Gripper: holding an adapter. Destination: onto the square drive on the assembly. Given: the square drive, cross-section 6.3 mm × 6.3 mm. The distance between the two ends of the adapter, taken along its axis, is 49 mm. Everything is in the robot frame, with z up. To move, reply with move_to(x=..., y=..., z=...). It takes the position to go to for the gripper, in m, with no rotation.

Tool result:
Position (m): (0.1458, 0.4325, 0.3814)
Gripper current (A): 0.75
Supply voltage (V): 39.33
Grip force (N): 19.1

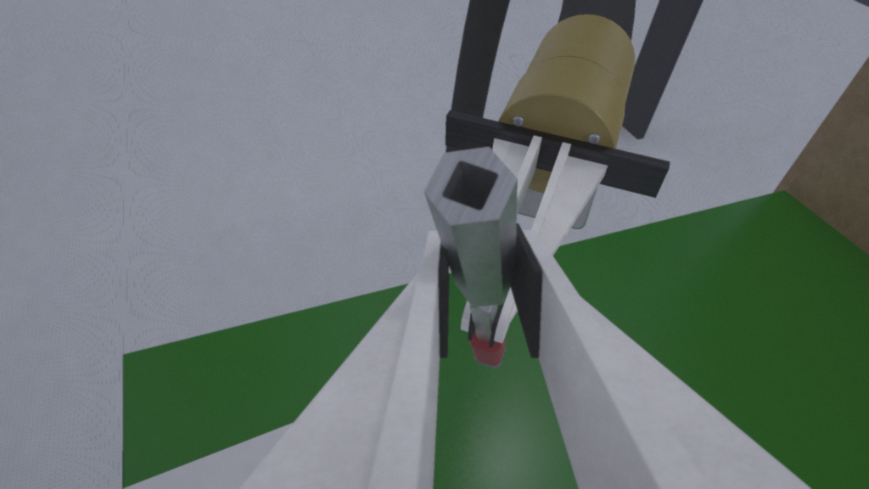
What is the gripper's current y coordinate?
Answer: 0.4325 m

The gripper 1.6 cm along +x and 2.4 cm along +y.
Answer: move_to(x=0.1618, y=0.4565, z=0.3814)
